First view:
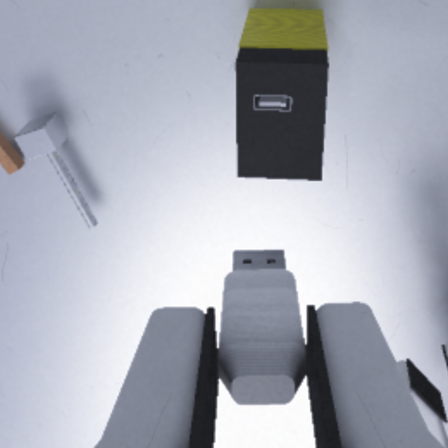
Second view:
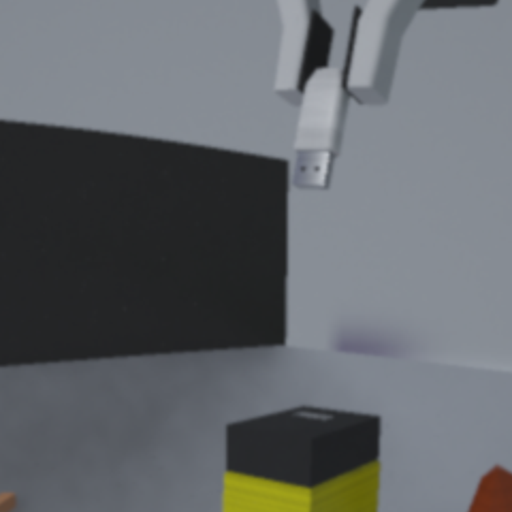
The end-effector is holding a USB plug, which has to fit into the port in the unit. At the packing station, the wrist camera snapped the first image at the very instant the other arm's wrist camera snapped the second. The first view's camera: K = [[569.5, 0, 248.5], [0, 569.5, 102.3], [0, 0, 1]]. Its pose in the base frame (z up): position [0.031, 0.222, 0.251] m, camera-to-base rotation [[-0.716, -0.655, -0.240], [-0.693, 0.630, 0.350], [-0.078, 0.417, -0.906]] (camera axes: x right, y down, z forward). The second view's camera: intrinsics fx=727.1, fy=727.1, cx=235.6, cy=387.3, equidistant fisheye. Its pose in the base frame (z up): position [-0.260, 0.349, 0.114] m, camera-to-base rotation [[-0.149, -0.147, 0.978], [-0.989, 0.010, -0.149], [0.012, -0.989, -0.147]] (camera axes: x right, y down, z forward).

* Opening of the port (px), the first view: [272, 103]
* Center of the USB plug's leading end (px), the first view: [259, 257]
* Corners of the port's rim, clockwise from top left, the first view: [255, 95], [290, 97], [290, 110], [255, 108]
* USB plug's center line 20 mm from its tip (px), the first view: [260, 308]
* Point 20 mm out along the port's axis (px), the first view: [270, 129]
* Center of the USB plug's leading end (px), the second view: [310, 187]
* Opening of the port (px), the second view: [312, 415]
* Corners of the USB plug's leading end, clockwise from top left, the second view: [291, 184], [323, 185], [329, 189], [298, 188]
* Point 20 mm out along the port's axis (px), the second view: [314, 357]
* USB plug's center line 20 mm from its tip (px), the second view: [320, 131]
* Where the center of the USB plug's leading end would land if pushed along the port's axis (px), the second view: [306, 417]
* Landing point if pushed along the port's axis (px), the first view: [272, 114]
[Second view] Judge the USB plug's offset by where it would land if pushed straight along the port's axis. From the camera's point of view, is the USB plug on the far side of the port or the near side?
The near side
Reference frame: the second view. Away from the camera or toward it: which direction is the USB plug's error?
Toward the camera.
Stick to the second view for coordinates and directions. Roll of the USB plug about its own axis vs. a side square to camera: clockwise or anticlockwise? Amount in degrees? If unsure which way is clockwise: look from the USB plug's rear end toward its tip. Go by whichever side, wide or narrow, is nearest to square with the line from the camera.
Unclear from this view: probably between 50.0° clockwise and 22.0° clockwise. I'd look again from closer, or from another side.
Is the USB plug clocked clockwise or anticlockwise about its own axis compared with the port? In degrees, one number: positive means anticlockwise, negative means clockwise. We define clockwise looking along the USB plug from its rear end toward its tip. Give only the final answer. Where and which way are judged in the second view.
2.2
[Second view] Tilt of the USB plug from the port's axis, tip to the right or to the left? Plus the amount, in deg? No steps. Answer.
9.5° left
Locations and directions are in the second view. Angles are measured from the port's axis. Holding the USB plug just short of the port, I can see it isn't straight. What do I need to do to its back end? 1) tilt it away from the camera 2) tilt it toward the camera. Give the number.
2
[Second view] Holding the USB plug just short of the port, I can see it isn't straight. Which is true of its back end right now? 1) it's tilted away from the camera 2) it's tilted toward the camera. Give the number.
1
